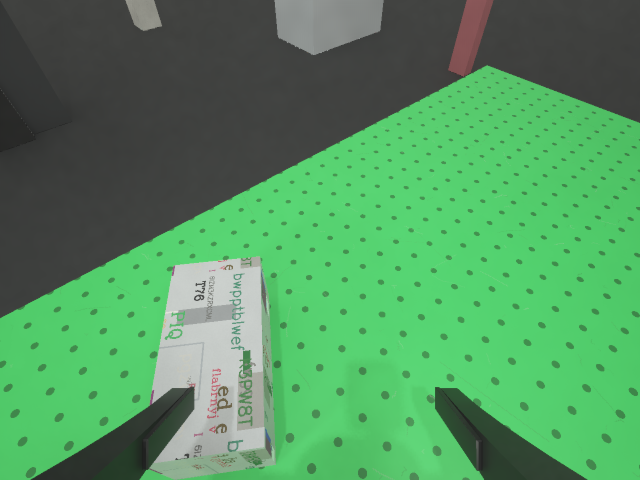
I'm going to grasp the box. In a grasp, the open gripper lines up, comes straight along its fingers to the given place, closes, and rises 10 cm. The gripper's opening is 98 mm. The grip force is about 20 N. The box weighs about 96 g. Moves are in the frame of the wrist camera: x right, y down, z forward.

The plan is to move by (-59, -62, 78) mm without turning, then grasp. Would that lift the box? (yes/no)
no
